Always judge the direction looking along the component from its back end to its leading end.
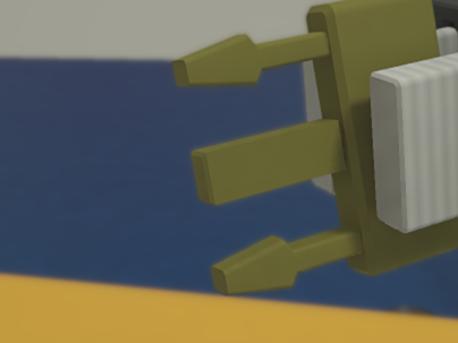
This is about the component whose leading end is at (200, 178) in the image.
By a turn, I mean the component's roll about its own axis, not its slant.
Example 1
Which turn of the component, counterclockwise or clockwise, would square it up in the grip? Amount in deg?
11 degrees counterclockwise

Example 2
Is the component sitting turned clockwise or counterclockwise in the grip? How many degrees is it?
11 degrees clockwise
